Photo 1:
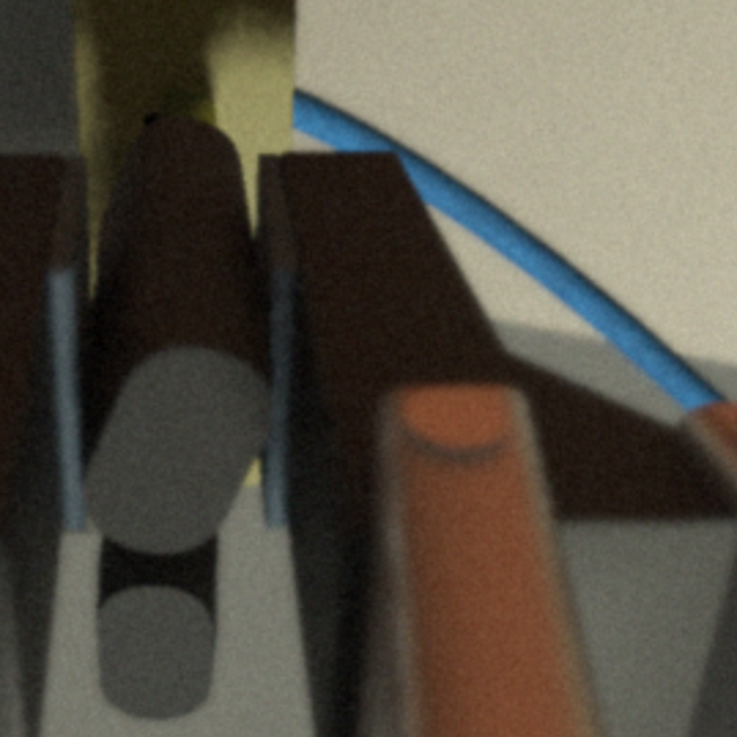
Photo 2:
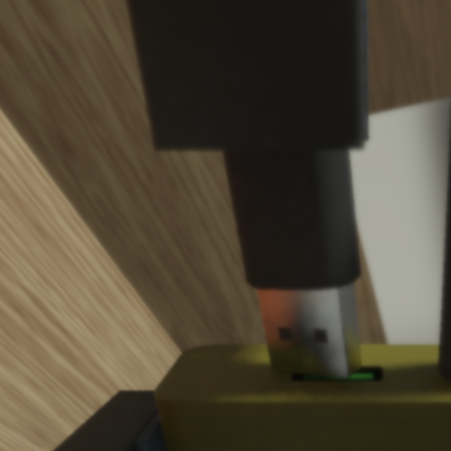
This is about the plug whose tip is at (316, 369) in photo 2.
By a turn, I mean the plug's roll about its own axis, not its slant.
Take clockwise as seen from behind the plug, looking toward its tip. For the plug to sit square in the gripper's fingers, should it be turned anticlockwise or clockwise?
anticlockwise
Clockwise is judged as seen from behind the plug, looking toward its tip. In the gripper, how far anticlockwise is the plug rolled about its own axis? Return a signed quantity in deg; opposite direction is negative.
-22
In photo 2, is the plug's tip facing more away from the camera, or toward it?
away
